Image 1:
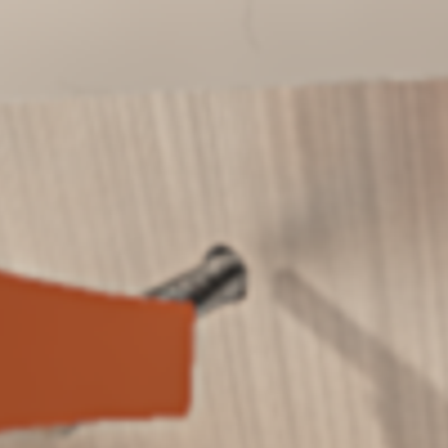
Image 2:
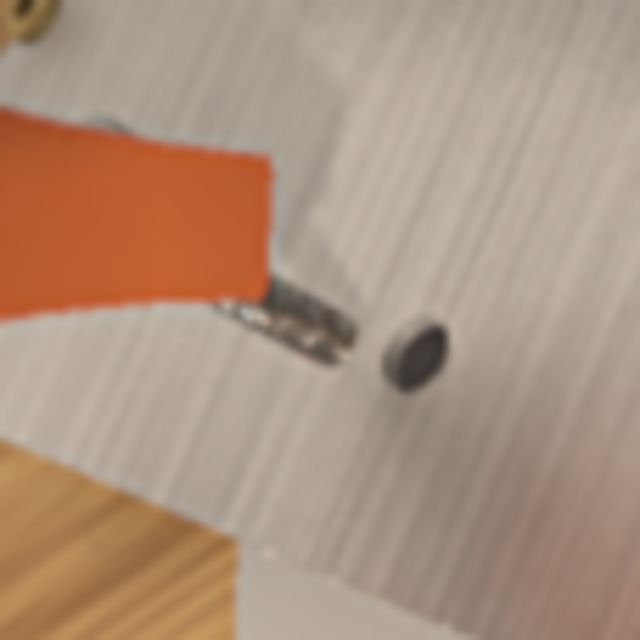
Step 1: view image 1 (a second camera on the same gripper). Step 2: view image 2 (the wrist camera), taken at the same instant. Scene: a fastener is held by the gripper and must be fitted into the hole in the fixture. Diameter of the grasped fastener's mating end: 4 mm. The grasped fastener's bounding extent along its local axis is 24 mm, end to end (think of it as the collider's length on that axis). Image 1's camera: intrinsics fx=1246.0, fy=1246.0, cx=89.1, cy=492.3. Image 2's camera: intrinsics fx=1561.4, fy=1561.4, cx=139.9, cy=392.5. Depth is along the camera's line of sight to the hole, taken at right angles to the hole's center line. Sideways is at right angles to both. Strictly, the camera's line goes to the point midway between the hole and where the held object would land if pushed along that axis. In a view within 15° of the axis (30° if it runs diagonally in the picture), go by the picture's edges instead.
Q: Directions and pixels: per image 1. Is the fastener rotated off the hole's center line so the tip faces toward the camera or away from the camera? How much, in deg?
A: 4° away

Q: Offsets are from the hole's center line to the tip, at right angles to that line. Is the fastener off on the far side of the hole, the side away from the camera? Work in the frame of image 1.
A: No

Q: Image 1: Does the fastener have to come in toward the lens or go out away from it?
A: out

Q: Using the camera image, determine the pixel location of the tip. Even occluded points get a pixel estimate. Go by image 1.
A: (232, 274)

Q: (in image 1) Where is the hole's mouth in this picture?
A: (225, 274)

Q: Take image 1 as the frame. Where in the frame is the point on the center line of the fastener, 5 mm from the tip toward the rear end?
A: (194, 294)

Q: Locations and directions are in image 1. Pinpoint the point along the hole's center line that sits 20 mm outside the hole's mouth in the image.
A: (58, 356)

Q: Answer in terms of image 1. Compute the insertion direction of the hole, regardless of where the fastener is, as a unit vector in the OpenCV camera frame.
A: [0.73, -0.42, 0.53]

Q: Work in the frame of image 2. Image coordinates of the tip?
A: (337, 344)

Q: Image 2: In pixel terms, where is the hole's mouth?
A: (415, 354)

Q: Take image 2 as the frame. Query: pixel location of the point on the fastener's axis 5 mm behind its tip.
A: (287, 315)

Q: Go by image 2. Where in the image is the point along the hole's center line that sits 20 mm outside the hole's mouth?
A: (215, 225)

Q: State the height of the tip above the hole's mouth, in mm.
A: 3.1

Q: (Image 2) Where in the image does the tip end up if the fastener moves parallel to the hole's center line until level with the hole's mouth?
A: (365, 361)

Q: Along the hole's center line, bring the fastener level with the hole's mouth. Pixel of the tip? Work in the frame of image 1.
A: (256, 262)

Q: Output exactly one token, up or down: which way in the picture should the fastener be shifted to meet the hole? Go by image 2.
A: up

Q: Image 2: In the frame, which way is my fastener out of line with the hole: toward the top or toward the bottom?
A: bottom
